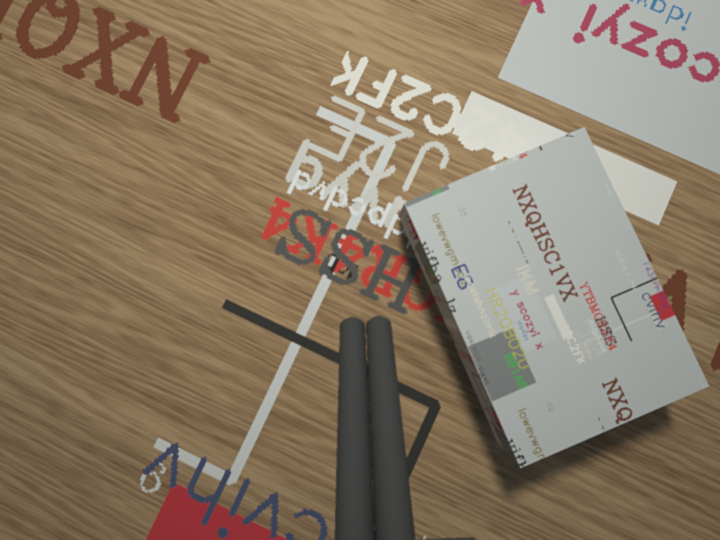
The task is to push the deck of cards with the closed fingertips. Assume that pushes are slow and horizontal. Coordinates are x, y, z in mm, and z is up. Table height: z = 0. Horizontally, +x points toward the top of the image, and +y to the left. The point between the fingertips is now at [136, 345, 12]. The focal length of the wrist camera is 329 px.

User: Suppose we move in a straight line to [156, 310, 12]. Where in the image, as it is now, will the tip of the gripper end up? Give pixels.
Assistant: [470, 270]

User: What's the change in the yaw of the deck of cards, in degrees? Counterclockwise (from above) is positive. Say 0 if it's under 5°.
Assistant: -16

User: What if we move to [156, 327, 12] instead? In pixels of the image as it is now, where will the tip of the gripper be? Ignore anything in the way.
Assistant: [419, 271]
